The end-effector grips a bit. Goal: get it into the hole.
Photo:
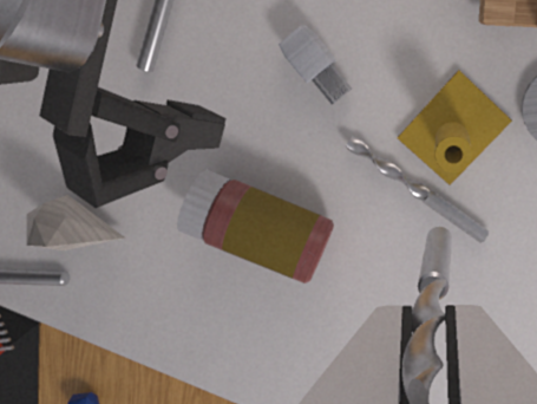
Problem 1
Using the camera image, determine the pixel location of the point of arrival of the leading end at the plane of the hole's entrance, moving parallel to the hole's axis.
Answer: [440, 173]

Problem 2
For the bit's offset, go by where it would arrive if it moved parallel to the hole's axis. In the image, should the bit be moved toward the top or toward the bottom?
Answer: Top

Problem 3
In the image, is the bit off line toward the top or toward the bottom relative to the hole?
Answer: Toward the bottom

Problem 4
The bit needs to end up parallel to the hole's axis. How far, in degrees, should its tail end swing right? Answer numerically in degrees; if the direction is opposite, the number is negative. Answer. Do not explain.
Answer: 2

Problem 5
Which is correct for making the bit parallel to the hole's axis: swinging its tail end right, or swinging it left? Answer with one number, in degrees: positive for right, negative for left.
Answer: 2

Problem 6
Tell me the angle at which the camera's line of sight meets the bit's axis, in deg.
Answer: 19°

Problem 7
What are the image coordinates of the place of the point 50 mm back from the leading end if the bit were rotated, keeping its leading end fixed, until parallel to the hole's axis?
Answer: [438, 314]

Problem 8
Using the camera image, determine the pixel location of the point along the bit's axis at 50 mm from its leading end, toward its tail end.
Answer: [430, 306]

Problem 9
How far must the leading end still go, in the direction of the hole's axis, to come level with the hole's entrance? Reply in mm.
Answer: Unclear from nearly end-on: roughly 62 to 89 mm. A side view would settle it.

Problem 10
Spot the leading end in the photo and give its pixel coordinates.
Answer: [439, 237]

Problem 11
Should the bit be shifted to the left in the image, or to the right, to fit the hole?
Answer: It should be shifted to the right.

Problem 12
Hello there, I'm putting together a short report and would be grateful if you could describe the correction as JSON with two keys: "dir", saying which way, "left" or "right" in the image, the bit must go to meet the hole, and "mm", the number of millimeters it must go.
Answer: {"dir": "right", "mm": 5.9}

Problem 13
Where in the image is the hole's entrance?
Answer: [453, 154]

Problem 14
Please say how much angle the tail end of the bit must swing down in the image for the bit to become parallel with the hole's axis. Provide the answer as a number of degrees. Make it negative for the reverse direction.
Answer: 2

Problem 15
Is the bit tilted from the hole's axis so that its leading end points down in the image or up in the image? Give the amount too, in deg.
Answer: down, 2°

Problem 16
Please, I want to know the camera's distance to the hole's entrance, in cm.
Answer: 26.0 cm
